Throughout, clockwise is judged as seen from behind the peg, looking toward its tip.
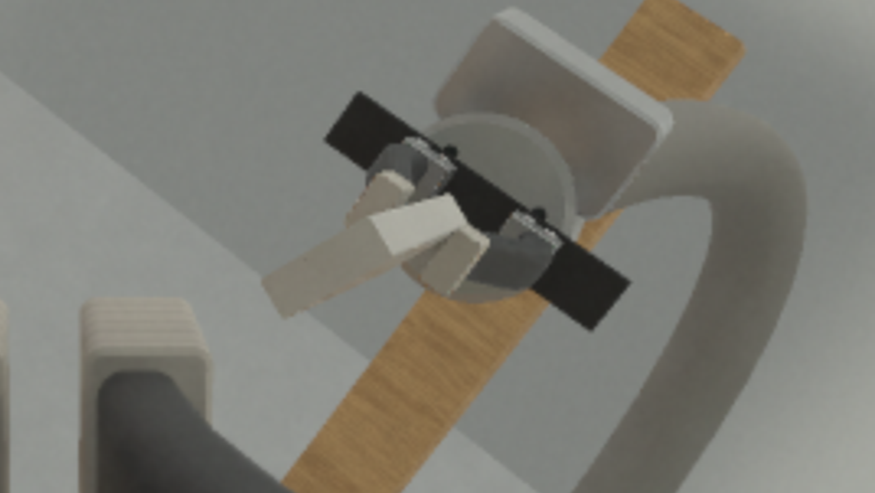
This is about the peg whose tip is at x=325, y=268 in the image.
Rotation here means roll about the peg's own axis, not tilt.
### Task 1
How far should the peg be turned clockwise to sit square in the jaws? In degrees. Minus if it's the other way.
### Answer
+23

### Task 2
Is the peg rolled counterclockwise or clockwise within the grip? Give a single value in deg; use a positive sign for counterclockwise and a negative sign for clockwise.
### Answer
+23
